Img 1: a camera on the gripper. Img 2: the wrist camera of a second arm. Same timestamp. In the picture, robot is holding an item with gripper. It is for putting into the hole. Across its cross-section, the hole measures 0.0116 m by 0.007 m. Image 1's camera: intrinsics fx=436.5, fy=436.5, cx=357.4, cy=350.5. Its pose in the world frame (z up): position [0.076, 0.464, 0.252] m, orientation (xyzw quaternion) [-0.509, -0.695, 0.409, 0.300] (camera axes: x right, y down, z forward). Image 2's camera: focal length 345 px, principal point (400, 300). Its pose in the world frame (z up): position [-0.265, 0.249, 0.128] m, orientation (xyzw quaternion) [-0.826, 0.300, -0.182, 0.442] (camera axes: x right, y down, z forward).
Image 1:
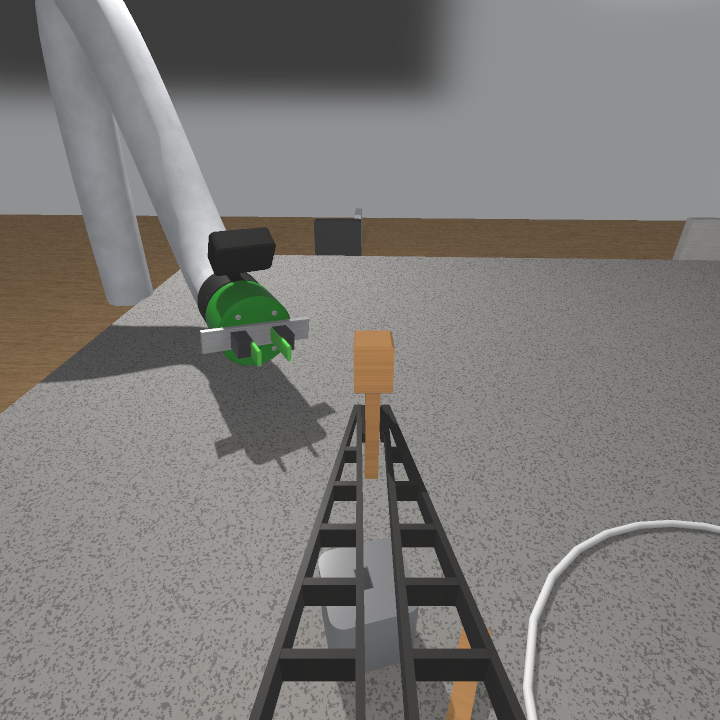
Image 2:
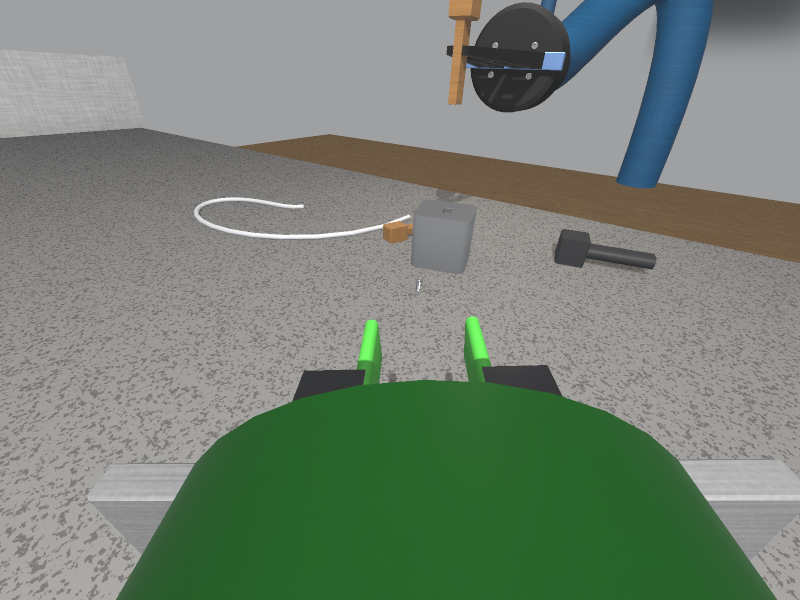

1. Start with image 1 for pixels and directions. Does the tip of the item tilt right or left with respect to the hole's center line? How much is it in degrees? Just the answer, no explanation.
0 degrees
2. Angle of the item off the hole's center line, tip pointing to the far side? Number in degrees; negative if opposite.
0
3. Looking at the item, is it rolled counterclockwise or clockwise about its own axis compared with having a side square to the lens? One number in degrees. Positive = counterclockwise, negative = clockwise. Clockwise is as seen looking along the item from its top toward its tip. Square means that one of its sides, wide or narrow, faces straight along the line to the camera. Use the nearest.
2
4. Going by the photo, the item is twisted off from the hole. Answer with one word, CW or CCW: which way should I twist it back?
CCW
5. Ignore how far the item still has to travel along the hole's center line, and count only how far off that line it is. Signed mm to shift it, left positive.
2.8 mm
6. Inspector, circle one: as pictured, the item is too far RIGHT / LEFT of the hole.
Right
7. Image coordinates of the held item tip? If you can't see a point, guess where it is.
(371, 470)
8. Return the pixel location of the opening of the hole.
(363, 578)
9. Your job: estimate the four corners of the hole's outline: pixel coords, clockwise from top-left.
(354, 569), (367, 566), (373, 587), (359, 590)
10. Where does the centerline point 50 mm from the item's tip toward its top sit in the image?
(372, 373)
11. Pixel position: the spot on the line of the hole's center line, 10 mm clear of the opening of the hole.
(363, 565)
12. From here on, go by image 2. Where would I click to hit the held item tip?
(454, 104)
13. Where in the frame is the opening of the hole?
(447, 210)
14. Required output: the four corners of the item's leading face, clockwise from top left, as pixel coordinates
(447, 104), (454, 103), (461, 104), (455, 104)
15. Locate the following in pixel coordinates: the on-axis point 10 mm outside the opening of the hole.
(449, 197)
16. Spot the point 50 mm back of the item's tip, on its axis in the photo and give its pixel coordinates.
(465, 8)
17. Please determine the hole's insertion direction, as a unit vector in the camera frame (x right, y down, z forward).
[-0.03, 0.84, 0.54]
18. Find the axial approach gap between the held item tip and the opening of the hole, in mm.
73.2 mm
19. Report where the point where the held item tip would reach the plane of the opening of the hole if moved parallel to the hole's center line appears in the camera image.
(443, 210)
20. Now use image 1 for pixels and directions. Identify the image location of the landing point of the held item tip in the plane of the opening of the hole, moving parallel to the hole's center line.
(368, 575)
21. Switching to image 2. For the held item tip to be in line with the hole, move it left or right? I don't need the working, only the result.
Right
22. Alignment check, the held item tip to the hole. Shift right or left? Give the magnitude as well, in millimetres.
Right, 3.2 mm
